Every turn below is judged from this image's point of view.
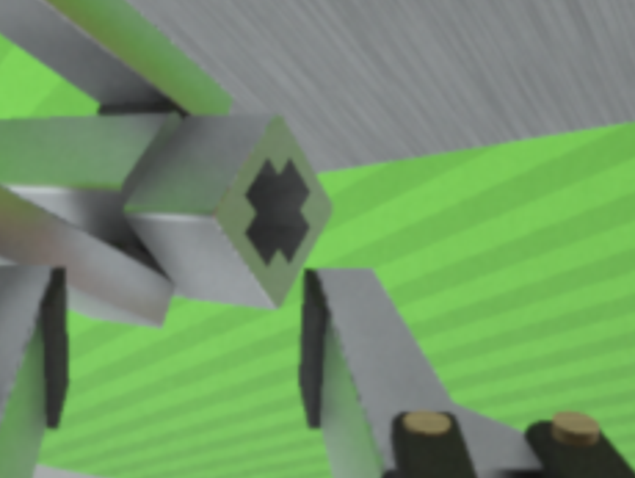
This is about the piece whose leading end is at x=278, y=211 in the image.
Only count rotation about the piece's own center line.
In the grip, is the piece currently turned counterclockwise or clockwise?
Clockwise
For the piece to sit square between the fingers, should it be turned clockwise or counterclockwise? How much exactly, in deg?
20 deg counterclockwise
